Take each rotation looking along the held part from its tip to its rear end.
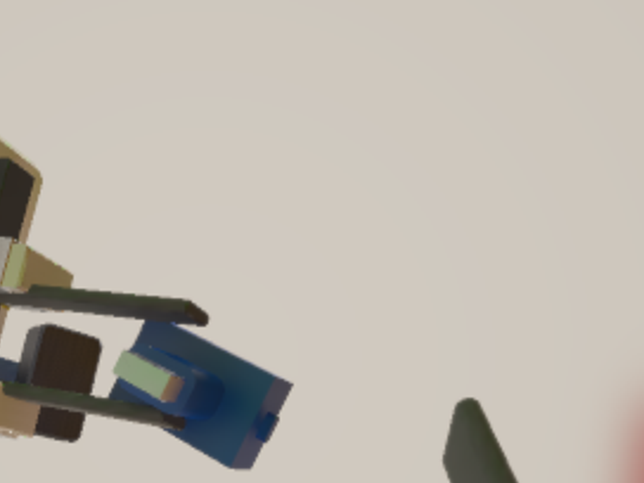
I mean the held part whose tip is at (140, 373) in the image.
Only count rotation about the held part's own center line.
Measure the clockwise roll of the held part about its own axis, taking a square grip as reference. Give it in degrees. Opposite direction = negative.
18
